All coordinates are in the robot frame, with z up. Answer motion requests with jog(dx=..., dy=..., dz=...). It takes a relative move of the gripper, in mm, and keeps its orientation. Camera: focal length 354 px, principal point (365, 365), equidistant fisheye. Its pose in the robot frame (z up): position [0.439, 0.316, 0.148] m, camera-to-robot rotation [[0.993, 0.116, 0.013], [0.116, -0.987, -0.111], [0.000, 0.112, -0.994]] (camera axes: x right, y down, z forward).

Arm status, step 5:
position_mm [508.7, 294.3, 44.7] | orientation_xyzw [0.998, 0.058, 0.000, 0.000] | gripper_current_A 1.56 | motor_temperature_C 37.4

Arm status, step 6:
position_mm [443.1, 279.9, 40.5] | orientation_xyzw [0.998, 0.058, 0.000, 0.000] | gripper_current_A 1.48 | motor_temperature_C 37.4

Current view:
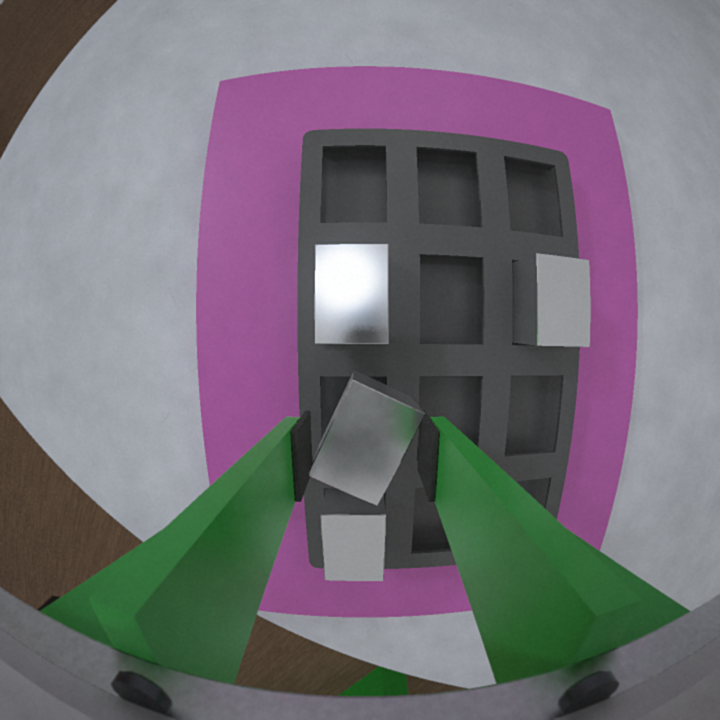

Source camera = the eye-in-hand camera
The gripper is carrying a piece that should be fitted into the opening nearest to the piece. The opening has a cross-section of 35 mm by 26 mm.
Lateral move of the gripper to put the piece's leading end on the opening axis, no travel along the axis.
jog(dx=-4.0, dy=-0.5, dz=0.0)
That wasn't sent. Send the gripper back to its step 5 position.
jog(dx=65.6, dy=14.4, dz=4.2)
